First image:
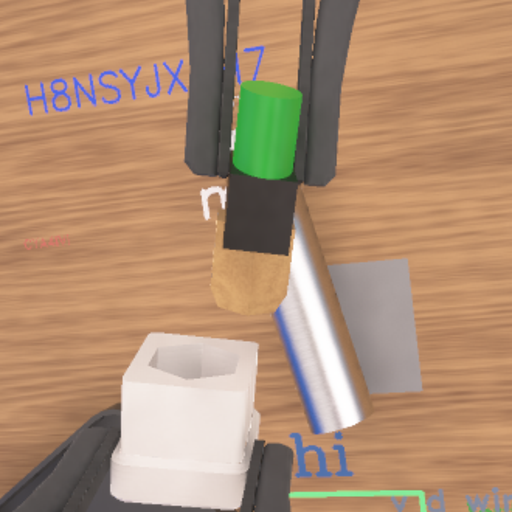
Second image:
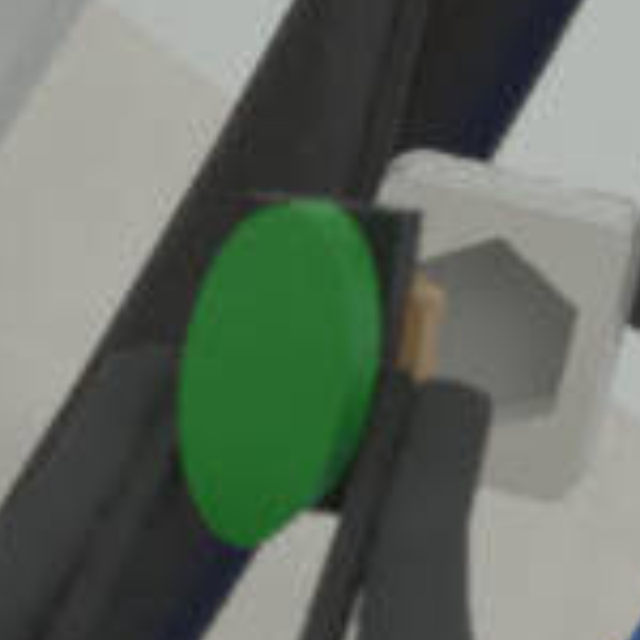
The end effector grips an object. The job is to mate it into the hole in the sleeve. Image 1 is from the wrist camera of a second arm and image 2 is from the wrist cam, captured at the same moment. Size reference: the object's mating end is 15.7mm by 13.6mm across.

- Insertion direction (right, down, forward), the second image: [-0.10, 0.00, 1.00]

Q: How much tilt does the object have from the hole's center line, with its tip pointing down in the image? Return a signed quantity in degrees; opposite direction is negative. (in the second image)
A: +2

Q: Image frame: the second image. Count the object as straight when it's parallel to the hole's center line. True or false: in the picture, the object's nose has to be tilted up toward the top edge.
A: True
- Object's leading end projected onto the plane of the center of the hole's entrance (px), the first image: [241, 365]
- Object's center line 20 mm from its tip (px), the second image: [316, 349]
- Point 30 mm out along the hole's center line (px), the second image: [446, 386]

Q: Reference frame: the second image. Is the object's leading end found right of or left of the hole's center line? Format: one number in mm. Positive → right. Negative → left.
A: -8.3

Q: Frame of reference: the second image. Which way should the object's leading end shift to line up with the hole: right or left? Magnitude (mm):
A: 8.3 mm right
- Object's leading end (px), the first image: [246, 303]
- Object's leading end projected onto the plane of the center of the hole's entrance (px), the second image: [376, 312]
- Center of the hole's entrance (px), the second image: [475, 340]
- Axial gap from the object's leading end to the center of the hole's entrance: 12.4 mm
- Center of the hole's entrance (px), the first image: [195, 360]
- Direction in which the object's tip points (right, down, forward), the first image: [-0.17, 0.93, 0.34]

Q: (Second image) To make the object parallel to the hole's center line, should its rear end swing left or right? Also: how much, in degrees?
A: 2° right

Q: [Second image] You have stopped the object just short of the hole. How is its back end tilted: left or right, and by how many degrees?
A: Left, 2°

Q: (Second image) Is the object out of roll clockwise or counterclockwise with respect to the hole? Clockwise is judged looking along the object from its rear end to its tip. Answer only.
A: Counterclockwise
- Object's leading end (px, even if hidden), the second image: [359, 328]

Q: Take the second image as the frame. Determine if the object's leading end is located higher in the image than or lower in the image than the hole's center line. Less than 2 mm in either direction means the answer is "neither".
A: Higher

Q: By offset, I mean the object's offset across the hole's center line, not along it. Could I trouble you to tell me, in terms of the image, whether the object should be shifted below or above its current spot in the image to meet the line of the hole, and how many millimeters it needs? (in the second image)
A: Below, 2.4 mm
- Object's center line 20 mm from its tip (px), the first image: [258, 198]
